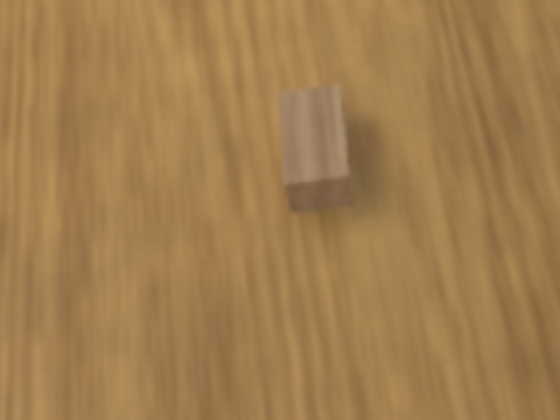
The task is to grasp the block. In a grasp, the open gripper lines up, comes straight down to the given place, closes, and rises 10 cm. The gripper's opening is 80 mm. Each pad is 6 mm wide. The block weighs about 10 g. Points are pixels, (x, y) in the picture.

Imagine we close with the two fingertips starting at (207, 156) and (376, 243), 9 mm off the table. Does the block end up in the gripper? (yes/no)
no
